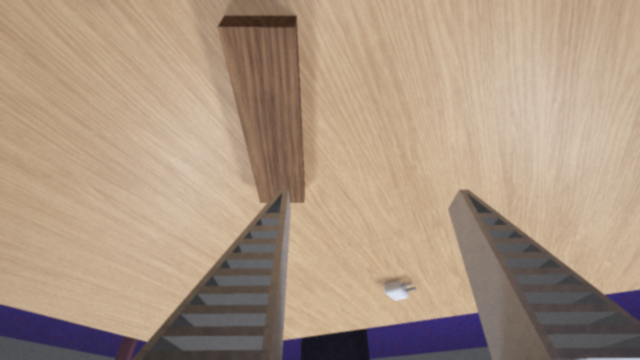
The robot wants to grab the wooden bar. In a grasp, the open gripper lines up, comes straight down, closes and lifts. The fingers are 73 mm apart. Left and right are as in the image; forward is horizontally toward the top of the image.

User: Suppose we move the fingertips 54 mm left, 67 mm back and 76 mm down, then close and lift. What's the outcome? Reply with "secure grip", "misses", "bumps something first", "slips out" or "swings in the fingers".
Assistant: secure grip

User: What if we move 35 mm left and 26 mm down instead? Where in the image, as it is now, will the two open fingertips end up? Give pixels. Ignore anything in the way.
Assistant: [222, 159] and [367, 159]

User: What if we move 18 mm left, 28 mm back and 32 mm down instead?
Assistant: [266, 186] and [389, 186]

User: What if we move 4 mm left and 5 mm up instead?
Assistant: [278, 208] and [446, 208]

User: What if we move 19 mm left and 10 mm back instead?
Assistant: [250, 212] and [405, 212]

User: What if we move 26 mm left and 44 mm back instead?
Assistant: [248, 248] and [379, 248]

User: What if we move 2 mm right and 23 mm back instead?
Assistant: [297, 227] and [441, 227]
